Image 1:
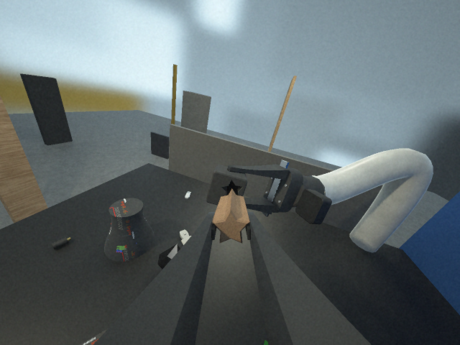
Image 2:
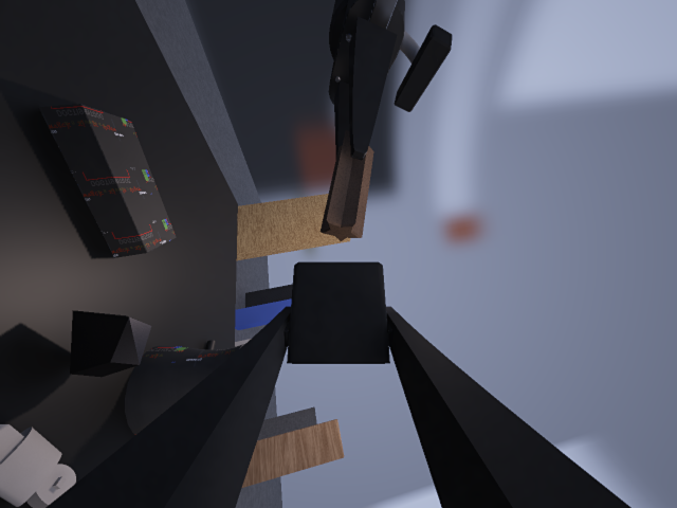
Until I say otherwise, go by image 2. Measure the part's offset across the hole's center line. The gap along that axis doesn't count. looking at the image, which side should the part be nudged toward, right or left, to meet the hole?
right
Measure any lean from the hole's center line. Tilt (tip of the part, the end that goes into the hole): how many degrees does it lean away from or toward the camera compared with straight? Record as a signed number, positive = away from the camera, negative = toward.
-3°
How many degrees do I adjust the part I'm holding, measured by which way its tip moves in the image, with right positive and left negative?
9°
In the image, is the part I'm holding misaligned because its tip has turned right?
No
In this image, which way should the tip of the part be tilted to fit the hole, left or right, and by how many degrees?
Right, 9 degrees
